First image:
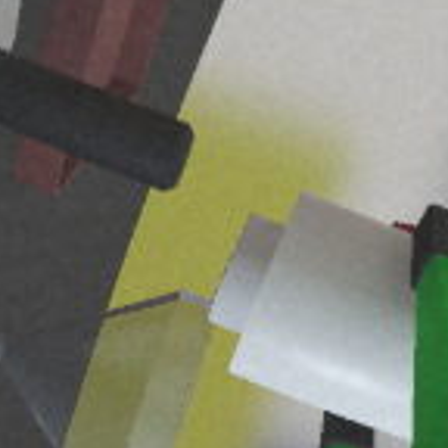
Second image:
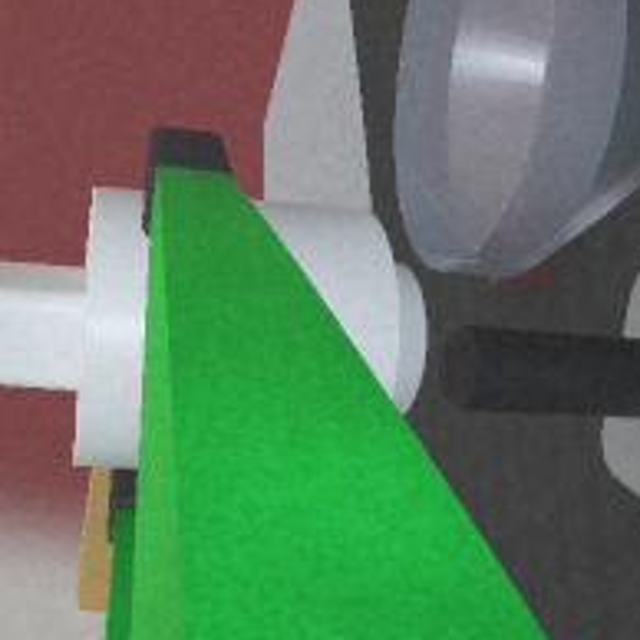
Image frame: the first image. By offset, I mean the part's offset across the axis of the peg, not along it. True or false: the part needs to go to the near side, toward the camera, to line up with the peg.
False

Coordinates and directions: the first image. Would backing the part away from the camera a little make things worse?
No

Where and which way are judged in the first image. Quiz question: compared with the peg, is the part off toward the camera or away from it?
Toward it

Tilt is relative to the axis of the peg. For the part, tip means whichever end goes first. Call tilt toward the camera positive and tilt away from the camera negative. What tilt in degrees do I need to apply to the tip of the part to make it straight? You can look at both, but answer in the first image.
+5°

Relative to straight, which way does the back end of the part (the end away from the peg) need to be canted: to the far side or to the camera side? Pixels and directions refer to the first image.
Far side

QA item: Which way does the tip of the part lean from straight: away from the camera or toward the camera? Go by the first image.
The tip leans 5° away from the camera.

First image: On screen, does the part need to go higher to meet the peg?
Yes

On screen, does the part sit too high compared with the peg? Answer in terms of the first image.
No

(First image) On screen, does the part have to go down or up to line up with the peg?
Up

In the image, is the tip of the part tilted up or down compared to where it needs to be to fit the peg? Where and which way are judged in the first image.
up

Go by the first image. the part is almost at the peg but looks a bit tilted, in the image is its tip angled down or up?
its tip is angled up.
